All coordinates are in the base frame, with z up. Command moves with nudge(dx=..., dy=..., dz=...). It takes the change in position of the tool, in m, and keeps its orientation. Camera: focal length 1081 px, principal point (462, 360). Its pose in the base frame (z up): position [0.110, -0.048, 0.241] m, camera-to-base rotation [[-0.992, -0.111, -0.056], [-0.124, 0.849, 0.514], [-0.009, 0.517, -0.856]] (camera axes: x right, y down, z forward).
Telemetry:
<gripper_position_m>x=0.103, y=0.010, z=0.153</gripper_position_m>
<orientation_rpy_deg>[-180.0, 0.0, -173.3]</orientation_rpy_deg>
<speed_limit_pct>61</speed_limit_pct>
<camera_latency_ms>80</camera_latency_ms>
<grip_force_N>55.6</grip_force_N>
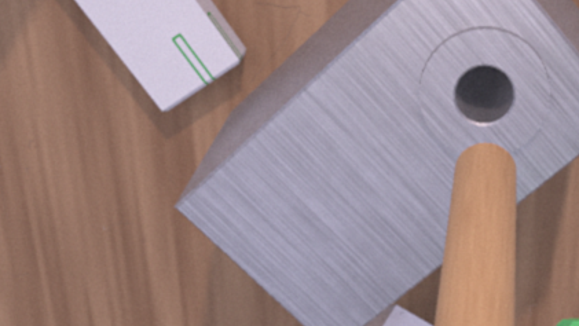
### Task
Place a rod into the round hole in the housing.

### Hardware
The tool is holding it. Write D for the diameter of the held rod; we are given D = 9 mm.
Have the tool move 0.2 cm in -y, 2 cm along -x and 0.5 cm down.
nudge(dx=-0.020, dy=-0.002, dz=-0.005)
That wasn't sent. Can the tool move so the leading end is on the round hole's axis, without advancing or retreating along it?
nudge(dx=0.000, dy=0.000, dz=0.000)
